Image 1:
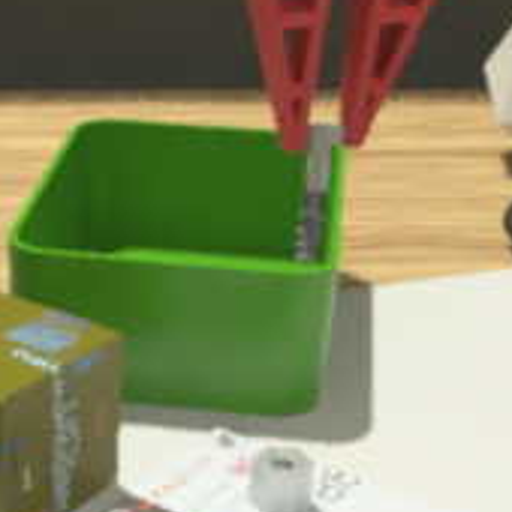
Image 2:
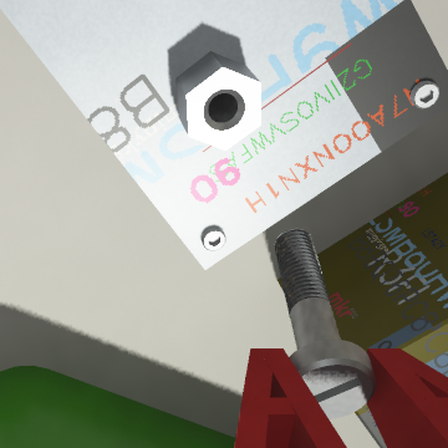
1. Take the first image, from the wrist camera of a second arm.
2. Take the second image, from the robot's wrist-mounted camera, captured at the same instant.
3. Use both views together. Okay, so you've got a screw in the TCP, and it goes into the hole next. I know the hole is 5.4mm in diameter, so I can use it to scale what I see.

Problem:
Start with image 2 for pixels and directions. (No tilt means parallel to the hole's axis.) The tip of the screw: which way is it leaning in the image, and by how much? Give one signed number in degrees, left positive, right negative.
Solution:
-5°
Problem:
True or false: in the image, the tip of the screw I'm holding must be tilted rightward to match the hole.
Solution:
False
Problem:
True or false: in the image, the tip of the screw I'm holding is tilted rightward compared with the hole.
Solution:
True
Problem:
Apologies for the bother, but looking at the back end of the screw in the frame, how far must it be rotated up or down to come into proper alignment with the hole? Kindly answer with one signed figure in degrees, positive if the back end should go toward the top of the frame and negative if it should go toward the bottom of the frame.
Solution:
+11°
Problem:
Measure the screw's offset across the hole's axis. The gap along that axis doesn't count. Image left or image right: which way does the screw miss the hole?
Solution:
Image left
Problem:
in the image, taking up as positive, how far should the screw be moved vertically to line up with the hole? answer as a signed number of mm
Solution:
+2.8 mm
